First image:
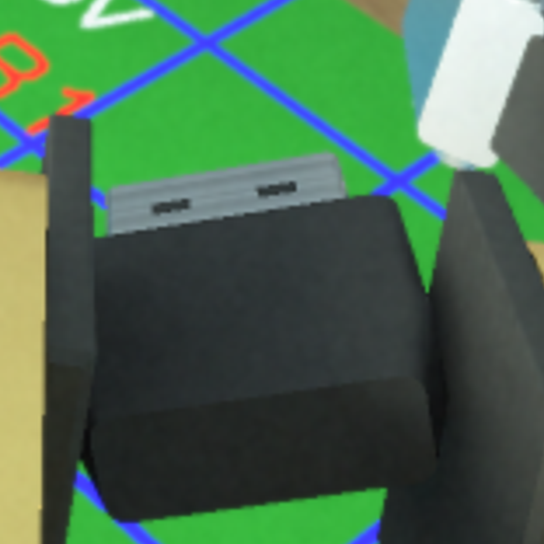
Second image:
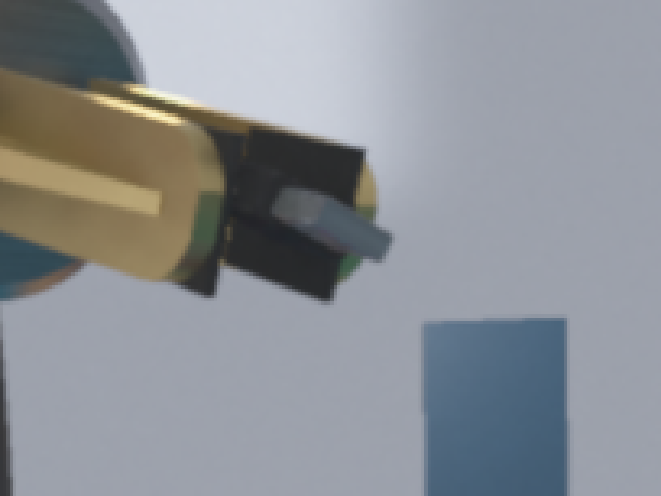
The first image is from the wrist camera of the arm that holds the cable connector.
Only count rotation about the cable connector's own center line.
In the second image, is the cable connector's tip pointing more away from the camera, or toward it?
toward
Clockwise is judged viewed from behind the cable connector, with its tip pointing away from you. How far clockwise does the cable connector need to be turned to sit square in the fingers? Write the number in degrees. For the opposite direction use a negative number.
19
